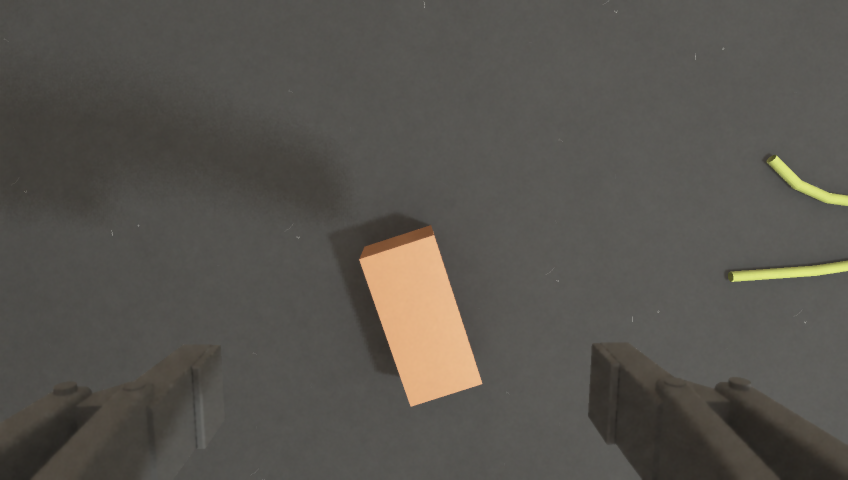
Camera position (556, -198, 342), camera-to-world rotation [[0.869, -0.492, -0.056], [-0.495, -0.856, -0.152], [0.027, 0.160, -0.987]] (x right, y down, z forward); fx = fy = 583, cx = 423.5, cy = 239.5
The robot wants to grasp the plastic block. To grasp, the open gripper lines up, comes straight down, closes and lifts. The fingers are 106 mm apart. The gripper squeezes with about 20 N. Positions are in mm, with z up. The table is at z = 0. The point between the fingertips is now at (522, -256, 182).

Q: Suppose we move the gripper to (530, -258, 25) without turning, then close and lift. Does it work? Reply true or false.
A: true
